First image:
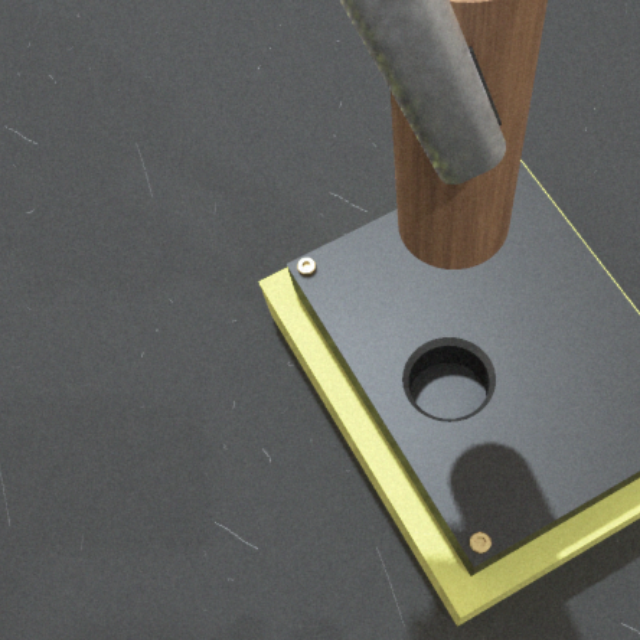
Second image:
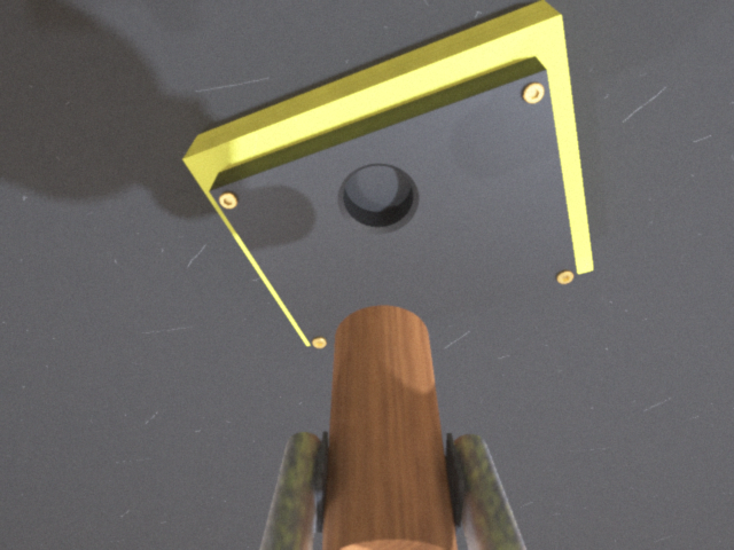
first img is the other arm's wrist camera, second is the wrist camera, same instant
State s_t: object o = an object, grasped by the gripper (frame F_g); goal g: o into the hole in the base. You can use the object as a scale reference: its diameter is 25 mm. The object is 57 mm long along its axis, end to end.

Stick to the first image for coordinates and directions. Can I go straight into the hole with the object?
Not yet. Move the object 0.2 cm right. Then push it straight in.
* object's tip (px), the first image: [453, 222]
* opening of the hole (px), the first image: [449, 378]
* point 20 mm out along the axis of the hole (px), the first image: [451, 347]
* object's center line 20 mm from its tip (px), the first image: [457, 149]
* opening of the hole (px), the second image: [378, 200]
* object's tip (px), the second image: [381, 339]
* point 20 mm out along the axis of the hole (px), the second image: [378, 230]
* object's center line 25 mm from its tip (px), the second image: [384, 419]
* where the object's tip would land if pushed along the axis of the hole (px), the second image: [378, 196]
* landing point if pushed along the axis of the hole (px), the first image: [444, 379]
